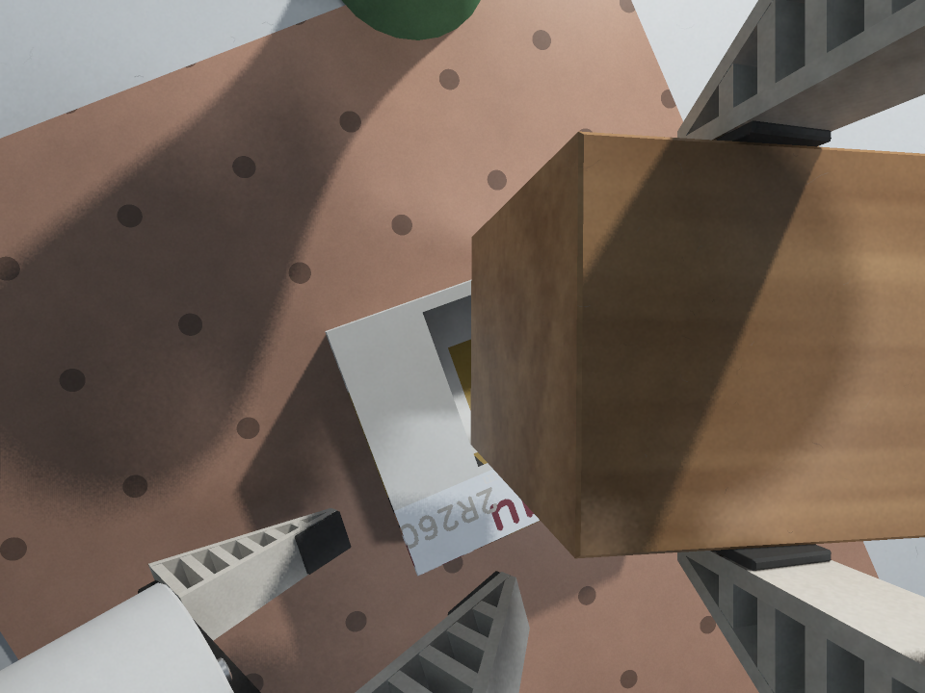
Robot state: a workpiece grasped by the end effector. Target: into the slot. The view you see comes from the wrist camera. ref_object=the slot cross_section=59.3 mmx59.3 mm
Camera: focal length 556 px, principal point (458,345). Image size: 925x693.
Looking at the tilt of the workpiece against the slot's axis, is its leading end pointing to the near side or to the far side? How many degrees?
3° to the far side

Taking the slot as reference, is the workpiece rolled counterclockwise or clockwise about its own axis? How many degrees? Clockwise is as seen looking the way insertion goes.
20° clockwise

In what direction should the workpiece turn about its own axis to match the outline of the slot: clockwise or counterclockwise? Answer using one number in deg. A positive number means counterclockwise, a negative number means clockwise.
20

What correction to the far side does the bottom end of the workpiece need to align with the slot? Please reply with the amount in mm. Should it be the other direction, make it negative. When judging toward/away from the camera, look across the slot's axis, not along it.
1.7

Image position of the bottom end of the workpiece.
(569,341)

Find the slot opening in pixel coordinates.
(525,361)

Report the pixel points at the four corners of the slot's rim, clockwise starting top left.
(422,312), (571,258), (620,406), (478,466)

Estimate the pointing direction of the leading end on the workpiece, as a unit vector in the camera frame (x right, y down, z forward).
[-0.15, -0.02, 0.99]

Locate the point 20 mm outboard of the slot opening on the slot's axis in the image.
(544,364)

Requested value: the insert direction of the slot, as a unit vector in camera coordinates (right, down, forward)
[-0.21, -0.02, 0.98]

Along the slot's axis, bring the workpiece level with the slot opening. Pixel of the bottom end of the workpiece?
(522,340)

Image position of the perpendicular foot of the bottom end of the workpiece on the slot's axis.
(572,368)

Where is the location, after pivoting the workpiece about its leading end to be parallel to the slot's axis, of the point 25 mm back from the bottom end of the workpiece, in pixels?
(610,342)

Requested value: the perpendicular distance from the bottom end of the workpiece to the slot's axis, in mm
7.9

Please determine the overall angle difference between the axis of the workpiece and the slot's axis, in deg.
3
